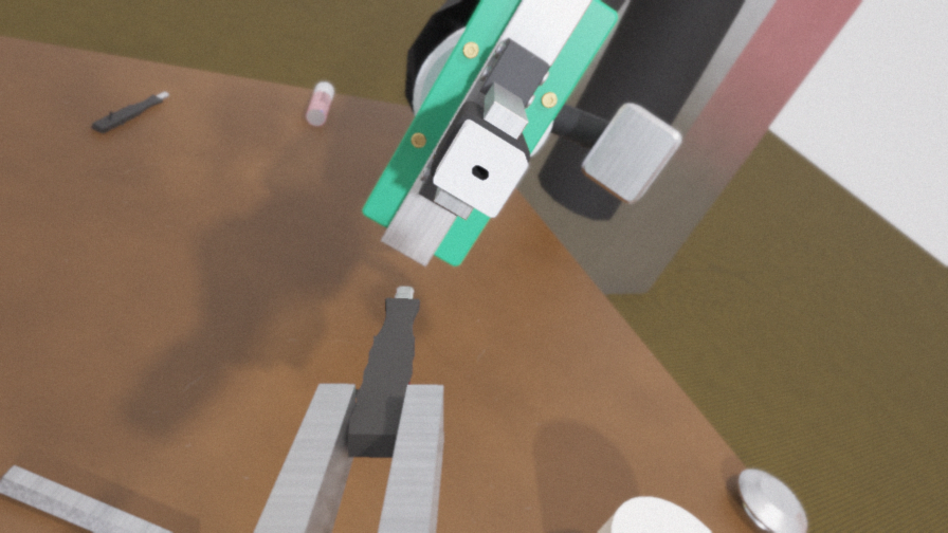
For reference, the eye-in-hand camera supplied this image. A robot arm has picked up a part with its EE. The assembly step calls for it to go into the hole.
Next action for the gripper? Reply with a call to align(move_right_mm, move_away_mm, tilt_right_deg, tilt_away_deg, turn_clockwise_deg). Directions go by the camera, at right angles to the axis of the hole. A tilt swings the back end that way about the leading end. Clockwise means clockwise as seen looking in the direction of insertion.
align(12.3, -28.4, -2, 5, 29)
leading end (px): (405, 291)
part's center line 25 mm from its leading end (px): (397, 329)
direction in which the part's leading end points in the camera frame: [-0.04, -0.26, 0.96]

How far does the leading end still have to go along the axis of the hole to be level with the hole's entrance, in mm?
Hard to tell when looking along the axis: about 4 to 21 mm. A look from the side would settle it.
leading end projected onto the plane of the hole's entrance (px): (408, 277)
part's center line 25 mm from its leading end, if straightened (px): (392, 338)
